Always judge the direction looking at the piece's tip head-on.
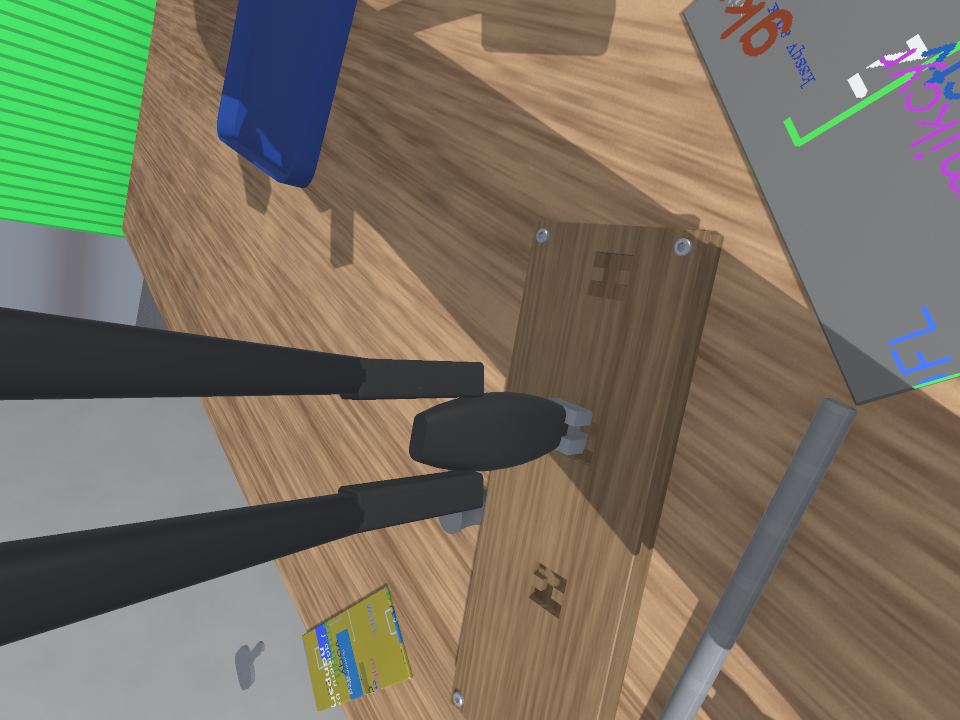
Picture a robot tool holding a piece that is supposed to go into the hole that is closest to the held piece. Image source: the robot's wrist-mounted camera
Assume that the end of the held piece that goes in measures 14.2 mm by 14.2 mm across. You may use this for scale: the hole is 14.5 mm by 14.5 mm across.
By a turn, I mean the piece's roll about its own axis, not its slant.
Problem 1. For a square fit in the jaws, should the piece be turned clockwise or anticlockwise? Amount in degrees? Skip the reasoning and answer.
15 degrees clockwise

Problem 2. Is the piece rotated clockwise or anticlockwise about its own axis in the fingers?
Anticlockwise

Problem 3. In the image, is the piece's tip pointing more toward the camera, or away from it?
Away
